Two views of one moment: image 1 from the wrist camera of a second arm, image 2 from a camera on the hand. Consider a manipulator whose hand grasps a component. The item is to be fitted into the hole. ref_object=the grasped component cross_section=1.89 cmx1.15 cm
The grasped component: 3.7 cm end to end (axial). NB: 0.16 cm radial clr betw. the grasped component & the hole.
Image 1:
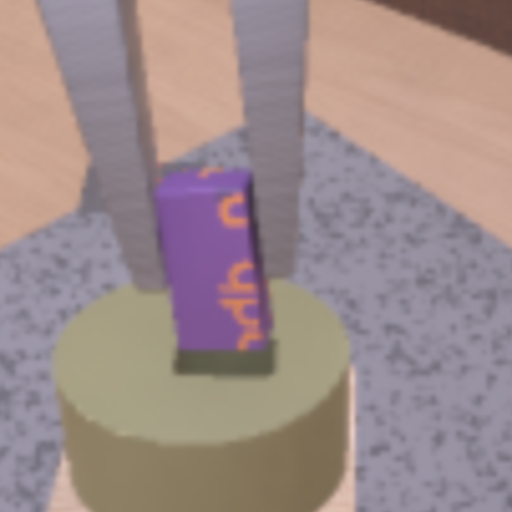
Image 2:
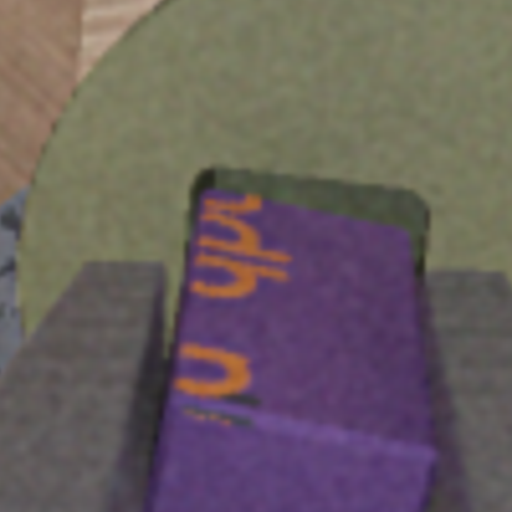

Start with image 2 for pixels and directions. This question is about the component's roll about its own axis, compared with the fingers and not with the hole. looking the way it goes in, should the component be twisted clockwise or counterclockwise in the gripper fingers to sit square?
counterclockwise
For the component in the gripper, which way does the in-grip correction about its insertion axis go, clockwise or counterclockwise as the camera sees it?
counterclockwise
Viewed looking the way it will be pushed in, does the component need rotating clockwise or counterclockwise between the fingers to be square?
counterclockwise
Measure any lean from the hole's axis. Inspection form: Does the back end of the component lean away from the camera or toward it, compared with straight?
The back end leans 6° away from the camera.
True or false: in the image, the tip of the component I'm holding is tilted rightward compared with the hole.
False
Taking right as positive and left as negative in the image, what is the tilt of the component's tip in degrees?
-6°
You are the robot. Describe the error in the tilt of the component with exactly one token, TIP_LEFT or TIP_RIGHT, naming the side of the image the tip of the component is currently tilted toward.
TIP_LEFT
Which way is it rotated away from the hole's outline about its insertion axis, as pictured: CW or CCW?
CW
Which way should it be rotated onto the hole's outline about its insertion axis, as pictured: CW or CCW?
CCW
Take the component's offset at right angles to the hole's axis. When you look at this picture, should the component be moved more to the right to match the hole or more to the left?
right
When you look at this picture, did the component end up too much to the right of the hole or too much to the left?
left
